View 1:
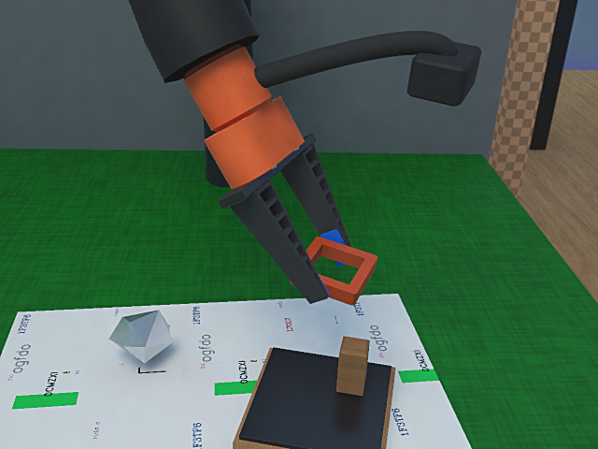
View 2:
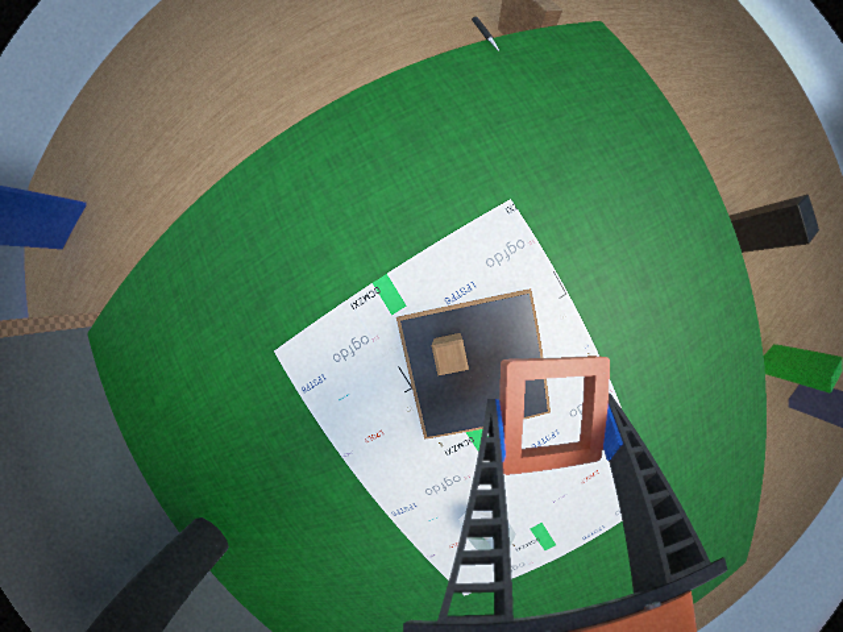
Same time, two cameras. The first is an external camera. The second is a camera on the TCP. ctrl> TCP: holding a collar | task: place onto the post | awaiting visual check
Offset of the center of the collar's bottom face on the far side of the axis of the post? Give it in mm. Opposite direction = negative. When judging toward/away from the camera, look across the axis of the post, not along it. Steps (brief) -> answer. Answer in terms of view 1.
Leading end at (333, 275), post at (354, 344)
Gap along the axis ≈ 83.5 mm
Pushed straight on, it lands at (326, 374)
Its miss has a component of 32.4 px to the near side
Scale that way ≈ 0.86 px/mm
Offset = 32.4 / 0.86 = 37.7 mm
So: -37.7

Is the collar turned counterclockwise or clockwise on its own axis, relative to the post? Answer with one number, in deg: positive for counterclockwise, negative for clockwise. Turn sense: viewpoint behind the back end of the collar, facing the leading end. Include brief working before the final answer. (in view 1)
Across its leading end, its midline runs from (302, 264) to (365, 286)
Matched to the post, that would run from (300, 268) to (367, 282)
So it's rolled about 12° clockwise
So: -12

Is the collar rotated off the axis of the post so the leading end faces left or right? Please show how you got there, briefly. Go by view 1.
Leading end at (333, 275)
10 mm back along its center line: (335, 263)
If it were straight, that would be at (334, 262)
The difference has a component of 1.0 px right
At about 1.53 px/mm, that's 1.0 / 1.53 = 0.7 mm
Its back end leans asin(0.7 / 10) = 4° that way, so its leading end points left
So: Left

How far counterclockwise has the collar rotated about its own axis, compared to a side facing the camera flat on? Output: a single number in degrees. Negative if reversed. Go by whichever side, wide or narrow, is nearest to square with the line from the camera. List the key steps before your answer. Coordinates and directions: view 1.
Across its leading end, its midline runs from (302, 264) to (365, 286)
Square to the camera, that would run from (300, 270) to (367, 280)
So it's rolled about 16° clockwise
So: -16

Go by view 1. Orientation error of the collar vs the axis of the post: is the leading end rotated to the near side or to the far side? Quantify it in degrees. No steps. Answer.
Far side, 7°

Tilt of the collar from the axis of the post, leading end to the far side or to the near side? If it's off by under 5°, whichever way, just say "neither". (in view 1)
Far side
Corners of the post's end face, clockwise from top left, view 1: (345, 336), (367, 339), (364, 353), (342, 349)
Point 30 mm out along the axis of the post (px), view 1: (357, 312)
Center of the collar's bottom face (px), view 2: (550, 410)
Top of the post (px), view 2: (450, 358)
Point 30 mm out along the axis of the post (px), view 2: (450, 368)
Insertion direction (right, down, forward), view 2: [0.07, -0.07, 0.99]
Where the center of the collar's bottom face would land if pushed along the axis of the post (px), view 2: (512, 367)

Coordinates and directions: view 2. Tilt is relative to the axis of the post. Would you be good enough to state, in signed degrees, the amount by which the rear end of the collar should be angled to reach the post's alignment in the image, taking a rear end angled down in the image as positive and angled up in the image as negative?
+6°
